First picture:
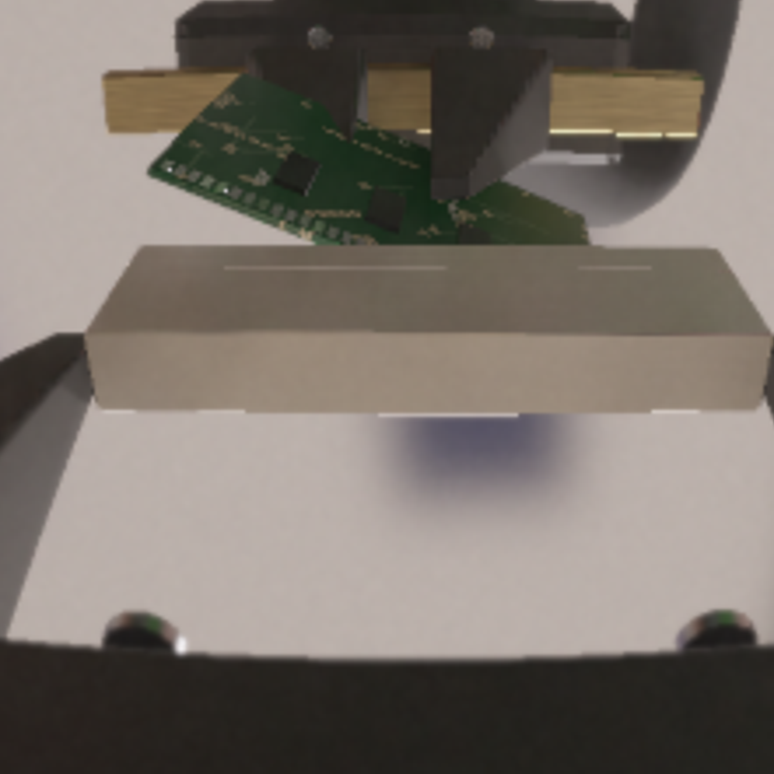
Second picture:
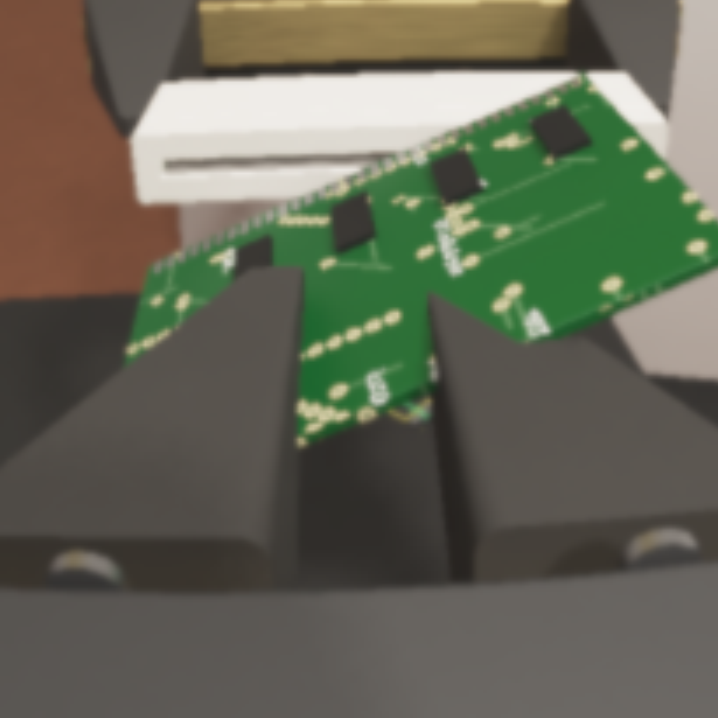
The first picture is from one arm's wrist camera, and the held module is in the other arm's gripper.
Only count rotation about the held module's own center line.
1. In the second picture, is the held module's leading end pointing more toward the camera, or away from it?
Away

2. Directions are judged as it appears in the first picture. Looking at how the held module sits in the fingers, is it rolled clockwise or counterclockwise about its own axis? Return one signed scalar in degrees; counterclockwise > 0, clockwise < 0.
-23

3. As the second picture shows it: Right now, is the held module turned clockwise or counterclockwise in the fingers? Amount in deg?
23° counterclockwise
